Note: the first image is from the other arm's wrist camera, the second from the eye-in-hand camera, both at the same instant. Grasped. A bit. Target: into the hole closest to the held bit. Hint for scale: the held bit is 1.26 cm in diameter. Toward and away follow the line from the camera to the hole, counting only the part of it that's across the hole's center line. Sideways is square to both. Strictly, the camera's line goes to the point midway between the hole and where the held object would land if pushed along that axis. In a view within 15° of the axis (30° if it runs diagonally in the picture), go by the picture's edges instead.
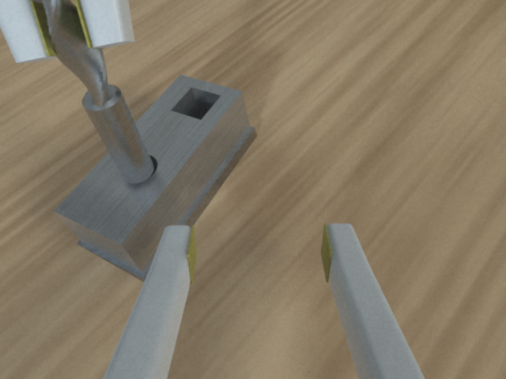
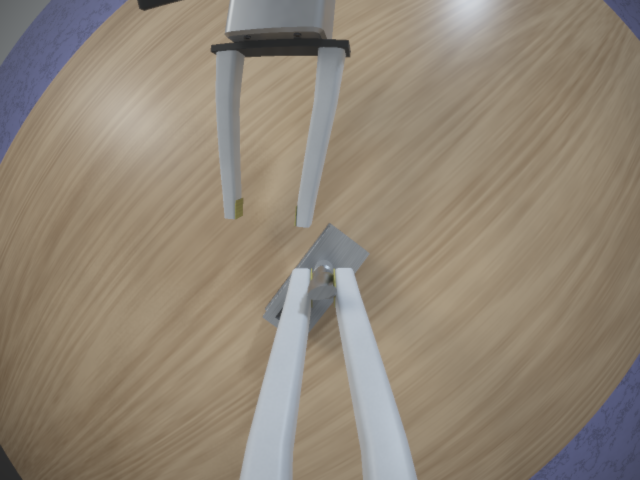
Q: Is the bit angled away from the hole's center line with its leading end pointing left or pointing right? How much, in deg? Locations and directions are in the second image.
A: Right, 2.2 deg
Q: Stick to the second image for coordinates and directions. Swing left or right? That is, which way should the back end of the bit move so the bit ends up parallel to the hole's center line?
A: Right
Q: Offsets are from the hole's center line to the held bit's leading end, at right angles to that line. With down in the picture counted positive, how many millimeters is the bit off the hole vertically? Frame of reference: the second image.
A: -3 mm
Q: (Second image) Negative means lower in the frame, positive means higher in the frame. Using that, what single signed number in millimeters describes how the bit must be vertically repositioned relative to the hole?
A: -3 mm
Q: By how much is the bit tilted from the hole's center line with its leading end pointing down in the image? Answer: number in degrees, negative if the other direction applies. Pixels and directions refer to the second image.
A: 0.3
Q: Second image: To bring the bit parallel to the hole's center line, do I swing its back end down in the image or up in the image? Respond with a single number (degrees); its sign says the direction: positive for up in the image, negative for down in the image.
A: -0.3
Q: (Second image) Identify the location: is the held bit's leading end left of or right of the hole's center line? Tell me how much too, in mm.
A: 0 mm
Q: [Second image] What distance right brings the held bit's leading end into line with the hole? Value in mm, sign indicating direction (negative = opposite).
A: 0
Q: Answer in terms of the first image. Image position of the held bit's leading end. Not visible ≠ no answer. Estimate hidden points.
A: [138, 172]
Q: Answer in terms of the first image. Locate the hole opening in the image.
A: [140, 167]
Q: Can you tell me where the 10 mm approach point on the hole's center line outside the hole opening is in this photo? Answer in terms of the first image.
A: [131, 150]
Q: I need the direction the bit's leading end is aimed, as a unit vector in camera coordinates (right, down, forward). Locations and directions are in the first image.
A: [0.10, 0.61, 0.79]
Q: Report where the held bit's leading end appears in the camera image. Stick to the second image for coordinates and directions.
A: [323, 268]
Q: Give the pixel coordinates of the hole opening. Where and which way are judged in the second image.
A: [323, 272]
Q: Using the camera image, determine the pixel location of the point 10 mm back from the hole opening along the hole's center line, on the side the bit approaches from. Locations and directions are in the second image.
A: [323, 274]
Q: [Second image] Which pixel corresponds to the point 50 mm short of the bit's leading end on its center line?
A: [323, 279]
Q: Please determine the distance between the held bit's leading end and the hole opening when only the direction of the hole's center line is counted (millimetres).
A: 1 mm
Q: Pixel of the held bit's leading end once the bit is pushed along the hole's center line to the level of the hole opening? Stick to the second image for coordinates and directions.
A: [323, 268]
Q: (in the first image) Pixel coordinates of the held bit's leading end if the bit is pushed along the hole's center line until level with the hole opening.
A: [139, 173]
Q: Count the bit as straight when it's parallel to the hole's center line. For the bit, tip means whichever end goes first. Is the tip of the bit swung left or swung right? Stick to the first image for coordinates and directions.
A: It's swung left.
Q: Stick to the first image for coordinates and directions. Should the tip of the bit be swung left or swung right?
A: It should be swung right.
